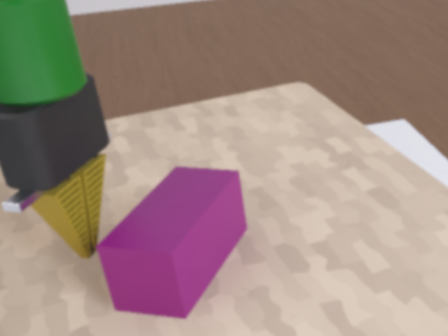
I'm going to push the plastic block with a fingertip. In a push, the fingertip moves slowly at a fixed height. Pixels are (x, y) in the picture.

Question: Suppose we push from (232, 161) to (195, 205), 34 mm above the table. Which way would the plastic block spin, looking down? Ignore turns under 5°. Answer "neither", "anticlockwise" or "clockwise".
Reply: neither
